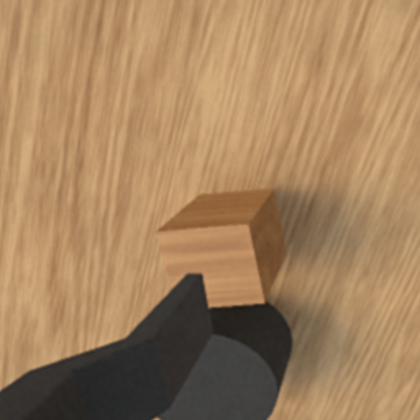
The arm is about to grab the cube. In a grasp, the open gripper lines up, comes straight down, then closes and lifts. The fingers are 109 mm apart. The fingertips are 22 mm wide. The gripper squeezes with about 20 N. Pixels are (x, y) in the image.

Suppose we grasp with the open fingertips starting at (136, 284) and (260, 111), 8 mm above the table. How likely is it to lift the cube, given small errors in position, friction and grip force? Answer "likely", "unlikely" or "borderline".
unlikely
